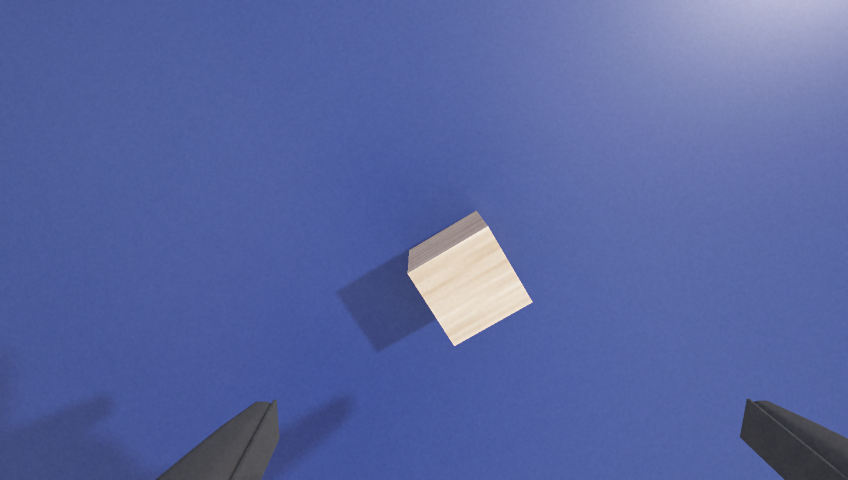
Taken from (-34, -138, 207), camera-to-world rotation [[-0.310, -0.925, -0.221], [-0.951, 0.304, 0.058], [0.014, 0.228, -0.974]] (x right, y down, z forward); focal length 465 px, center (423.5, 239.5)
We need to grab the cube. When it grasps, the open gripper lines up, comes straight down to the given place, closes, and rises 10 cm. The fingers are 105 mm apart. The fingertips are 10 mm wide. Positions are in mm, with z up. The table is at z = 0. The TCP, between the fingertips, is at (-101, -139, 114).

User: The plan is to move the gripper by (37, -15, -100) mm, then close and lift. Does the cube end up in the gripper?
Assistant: No

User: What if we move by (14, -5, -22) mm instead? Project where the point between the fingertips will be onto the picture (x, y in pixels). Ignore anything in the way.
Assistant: (500, 318)

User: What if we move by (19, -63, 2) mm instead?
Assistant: (783, 260)
